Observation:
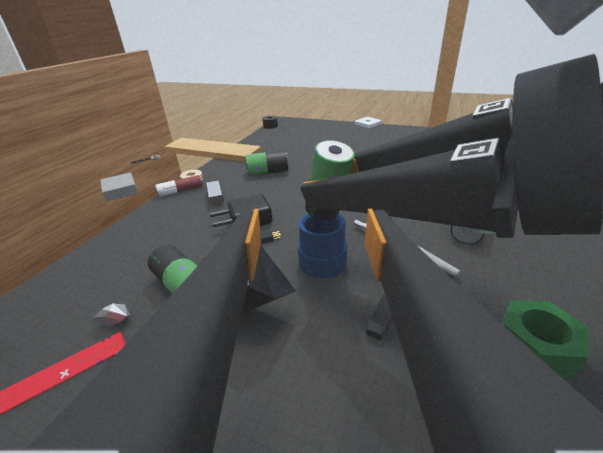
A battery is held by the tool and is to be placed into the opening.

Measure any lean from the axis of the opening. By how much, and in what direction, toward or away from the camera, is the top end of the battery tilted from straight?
9.8° toward the camera

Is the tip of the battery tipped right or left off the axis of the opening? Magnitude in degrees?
left, 10.2 deg

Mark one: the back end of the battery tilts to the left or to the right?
right

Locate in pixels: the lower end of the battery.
(322, 208)

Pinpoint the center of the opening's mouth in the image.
(322, 222)

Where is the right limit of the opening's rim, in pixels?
(339, 221)

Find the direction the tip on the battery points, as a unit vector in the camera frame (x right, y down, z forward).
[-0.12, 0.71, 0.69]

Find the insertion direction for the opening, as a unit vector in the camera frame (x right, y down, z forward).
[0.05, 0.83, 0.56]

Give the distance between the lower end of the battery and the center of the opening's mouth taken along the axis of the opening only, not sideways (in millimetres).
10.1 mm

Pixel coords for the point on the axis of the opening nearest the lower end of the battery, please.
(321, 210)

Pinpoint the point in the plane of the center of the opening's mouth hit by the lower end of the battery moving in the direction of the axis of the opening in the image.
(322, 219)
